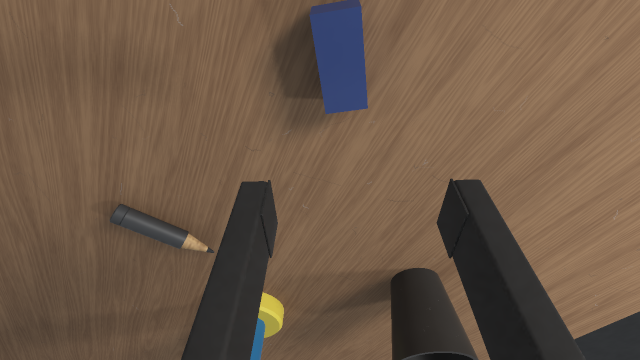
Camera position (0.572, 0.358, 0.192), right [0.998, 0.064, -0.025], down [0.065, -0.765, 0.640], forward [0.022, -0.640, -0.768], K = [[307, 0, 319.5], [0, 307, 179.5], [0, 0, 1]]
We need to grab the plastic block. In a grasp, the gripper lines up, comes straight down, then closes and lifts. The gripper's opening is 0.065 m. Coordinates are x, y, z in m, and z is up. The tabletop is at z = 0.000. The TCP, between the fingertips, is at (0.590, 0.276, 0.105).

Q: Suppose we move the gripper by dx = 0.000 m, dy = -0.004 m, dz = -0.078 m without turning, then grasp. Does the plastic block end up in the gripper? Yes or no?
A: No

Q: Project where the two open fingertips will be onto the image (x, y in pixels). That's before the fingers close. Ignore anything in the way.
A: (293, 116) and (403, 114)

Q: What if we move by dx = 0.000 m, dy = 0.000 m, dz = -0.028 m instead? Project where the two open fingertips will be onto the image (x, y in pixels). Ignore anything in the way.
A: (283, 160) and (425, 158)

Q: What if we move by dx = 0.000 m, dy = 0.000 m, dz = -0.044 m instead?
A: (286, 141) and (417, 140)
